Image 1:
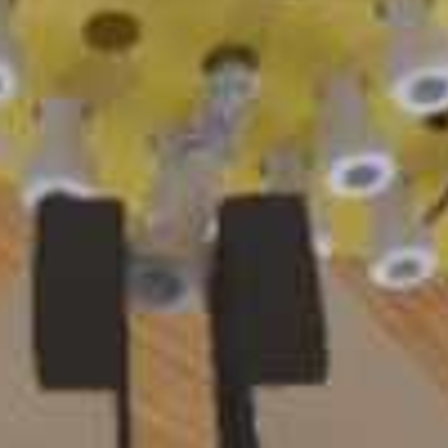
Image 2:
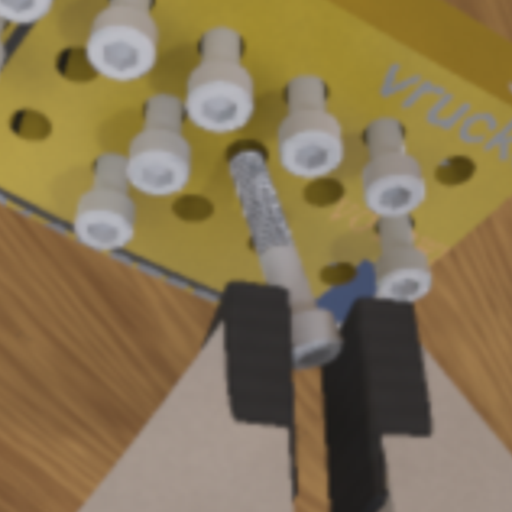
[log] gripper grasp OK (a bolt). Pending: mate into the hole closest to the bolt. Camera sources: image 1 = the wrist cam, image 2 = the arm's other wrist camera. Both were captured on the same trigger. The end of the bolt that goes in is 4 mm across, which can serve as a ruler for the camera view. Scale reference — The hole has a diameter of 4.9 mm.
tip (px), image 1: (234, 79)
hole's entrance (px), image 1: (230, 63)
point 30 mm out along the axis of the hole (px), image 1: (266, 359)
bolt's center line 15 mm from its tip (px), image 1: (193, 196)
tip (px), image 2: (246, 161)
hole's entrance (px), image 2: (246, 154)
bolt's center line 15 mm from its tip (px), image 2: (284, 274)
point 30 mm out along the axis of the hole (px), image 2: (246, 374)
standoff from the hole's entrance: 1.6 mm
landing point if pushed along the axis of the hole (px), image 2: (246, 152)
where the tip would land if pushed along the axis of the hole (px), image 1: (232, 66)
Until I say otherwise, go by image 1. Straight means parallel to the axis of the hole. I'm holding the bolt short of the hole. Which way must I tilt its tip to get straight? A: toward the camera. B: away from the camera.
A
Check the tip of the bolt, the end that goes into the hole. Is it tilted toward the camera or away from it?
Away from it
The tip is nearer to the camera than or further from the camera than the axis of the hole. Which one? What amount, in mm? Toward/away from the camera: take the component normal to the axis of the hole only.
0.4 mm further
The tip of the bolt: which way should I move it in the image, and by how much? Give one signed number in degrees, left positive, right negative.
16°
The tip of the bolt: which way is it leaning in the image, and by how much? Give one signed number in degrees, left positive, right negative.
-16°
